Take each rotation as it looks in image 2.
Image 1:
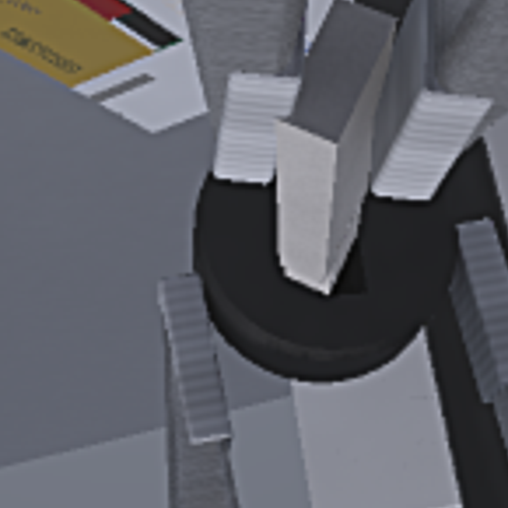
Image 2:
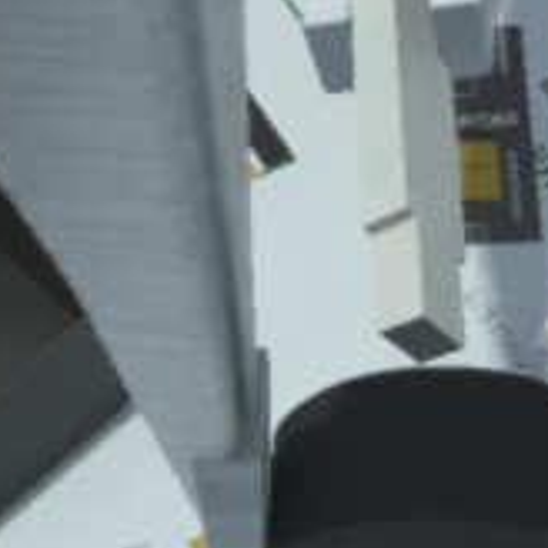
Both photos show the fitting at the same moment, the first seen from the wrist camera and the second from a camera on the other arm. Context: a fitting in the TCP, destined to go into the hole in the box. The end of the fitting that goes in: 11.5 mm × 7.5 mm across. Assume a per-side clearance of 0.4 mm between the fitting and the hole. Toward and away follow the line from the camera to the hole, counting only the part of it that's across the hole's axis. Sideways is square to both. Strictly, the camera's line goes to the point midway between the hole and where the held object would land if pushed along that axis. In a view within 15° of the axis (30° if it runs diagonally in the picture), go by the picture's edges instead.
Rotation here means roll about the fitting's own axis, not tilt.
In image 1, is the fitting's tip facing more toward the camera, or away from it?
away
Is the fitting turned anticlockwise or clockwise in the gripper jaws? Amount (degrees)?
anticlockwise, 20°
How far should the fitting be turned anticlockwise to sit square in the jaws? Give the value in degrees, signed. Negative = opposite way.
-20
